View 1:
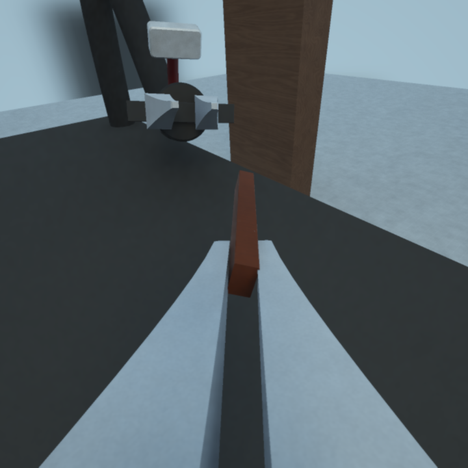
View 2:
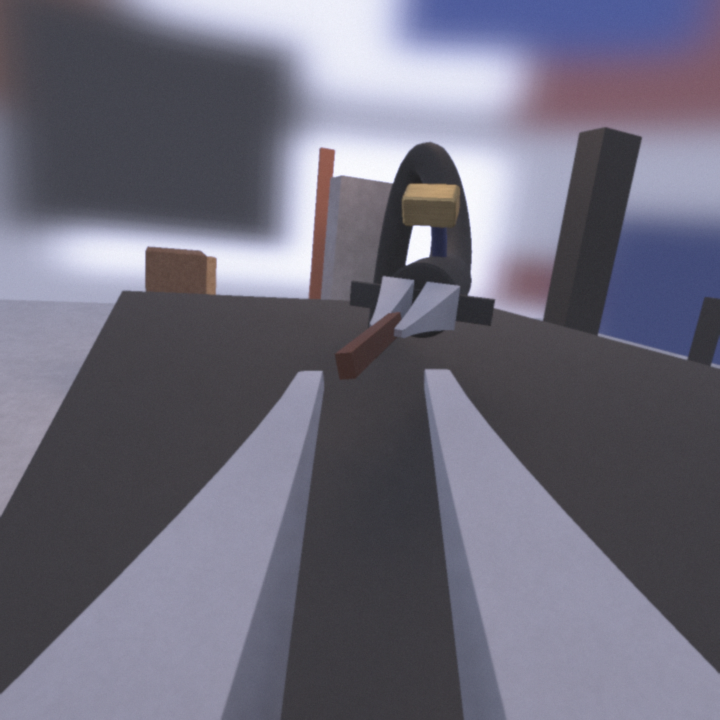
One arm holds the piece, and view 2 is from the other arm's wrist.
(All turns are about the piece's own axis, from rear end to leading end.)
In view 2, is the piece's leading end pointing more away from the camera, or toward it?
toward
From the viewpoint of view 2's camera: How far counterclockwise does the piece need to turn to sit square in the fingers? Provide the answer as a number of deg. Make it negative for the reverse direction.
-15
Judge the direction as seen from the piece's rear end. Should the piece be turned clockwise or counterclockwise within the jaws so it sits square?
counterclockwise
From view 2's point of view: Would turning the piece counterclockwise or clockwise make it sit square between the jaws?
clockwise
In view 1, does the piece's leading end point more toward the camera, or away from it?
away
